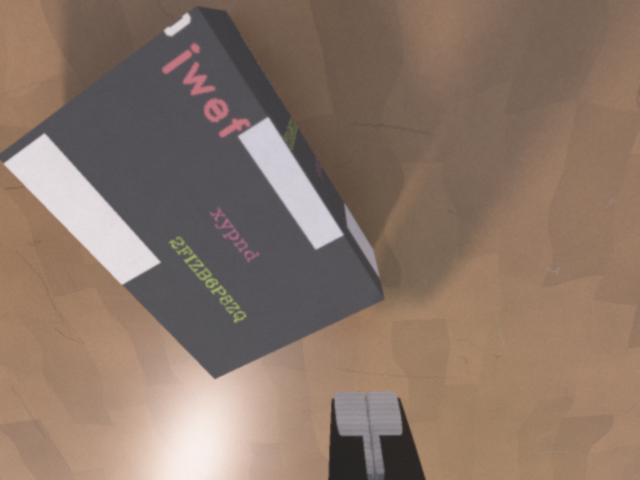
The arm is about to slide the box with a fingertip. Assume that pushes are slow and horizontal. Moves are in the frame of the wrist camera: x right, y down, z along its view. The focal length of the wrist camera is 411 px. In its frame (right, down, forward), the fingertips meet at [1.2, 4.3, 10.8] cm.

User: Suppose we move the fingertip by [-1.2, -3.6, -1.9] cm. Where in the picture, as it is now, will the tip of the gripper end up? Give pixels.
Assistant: [319, 274]

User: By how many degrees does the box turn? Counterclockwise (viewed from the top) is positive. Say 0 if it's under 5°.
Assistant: 12

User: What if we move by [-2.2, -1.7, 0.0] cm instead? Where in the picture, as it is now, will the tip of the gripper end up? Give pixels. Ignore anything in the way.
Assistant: [280, 340]
